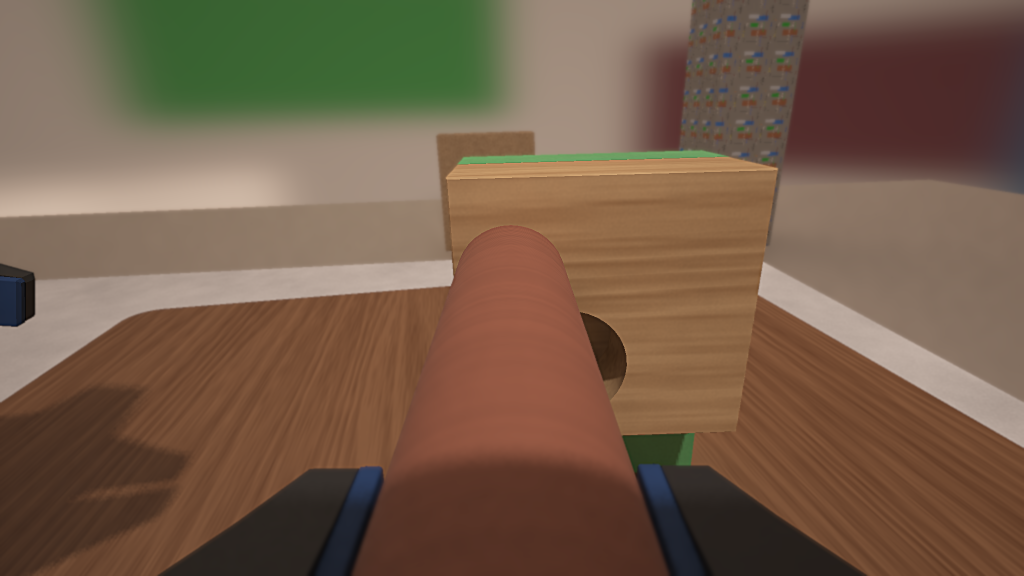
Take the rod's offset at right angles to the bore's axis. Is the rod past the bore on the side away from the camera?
No
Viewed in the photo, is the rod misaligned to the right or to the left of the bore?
Left
